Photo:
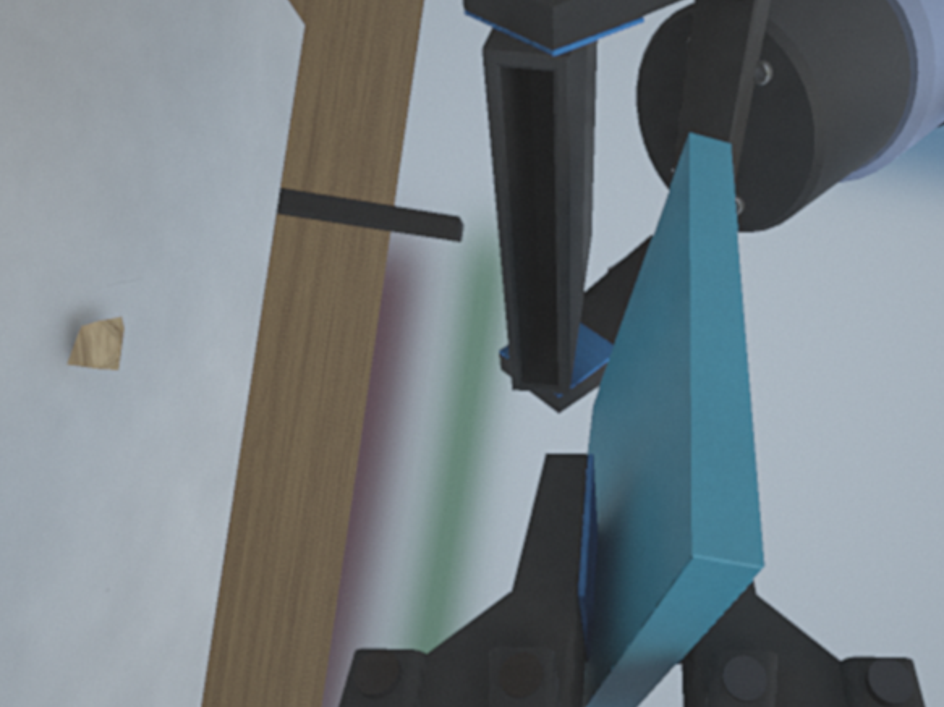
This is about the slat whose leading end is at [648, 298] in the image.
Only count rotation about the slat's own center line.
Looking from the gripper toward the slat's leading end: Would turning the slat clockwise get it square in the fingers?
No
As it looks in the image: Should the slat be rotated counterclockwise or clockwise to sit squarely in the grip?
Counterclockwise
